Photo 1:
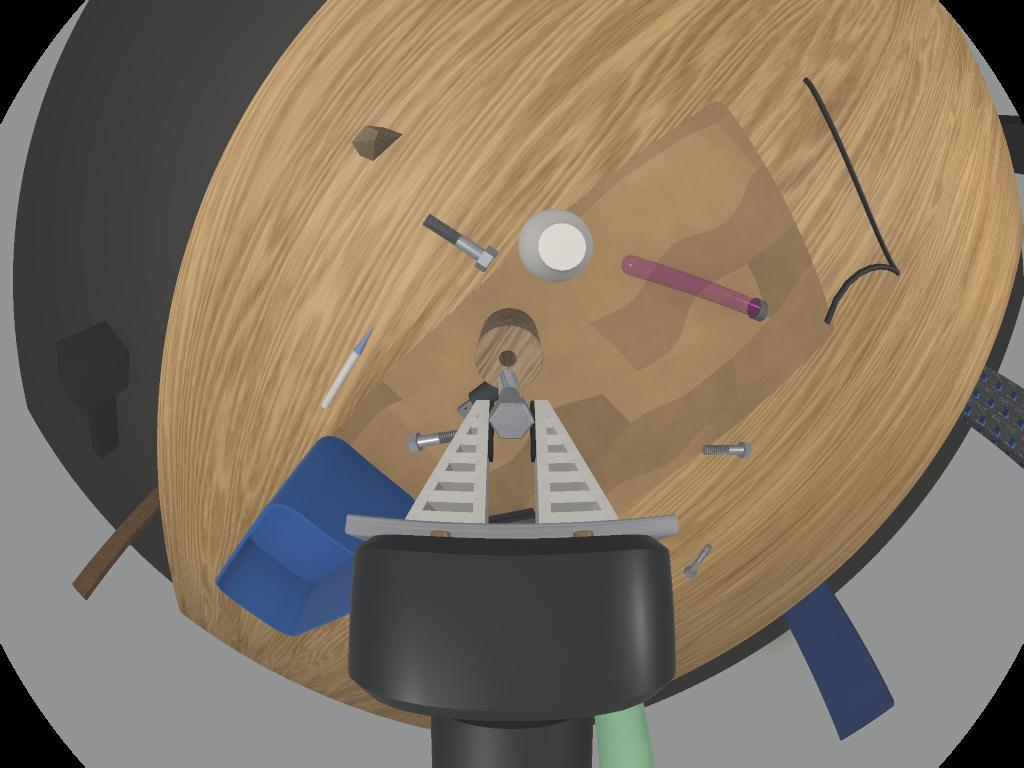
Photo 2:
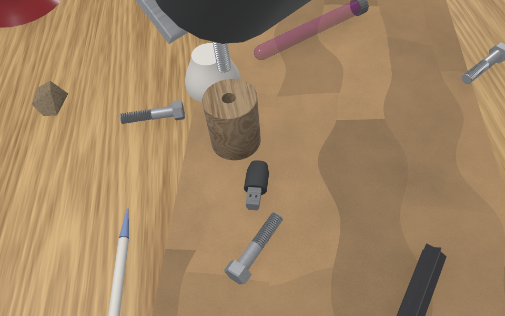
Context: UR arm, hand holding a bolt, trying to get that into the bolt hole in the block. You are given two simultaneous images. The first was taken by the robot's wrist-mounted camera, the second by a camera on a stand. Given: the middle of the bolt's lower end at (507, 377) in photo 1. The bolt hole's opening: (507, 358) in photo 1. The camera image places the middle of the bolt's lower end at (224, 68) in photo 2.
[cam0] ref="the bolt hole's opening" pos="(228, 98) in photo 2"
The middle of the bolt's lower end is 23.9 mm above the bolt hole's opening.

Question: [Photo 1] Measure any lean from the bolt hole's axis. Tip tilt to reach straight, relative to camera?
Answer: 4° toward the camera.

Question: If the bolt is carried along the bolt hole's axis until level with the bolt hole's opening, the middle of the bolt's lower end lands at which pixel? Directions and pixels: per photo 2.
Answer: (228, 98)

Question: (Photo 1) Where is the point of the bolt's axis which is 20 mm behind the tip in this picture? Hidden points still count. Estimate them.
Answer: (509, 394)

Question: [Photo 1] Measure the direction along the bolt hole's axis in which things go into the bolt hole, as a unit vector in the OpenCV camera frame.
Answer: [0.00, -0.40, 0.92]

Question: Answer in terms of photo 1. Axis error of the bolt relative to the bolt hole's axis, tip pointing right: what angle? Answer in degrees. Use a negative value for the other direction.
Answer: -2

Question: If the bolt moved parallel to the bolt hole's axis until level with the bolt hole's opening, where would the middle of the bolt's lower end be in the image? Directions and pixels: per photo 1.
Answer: (507, 358)

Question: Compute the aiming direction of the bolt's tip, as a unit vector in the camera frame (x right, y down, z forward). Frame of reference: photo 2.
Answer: [0.08, 0.66, 0.75]

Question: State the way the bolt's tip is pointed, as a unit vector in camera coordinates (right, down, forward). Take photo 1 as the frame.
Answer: [-0.04, -0.33, 0.94]

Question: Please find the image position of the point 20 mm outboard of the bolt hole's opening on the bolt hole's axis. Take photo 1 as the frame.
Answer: (507, 373)

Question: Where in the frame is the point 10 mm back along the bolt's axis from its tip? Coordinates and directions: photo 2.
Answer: (221, 53)

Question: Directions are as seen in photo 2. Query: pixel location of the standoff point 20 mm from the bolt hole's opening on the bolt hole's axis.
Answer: (224, 73)

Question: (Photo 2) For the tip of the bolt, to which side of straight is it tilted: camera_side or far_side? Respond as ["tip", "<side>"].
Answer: ["tip", "camera_side"]
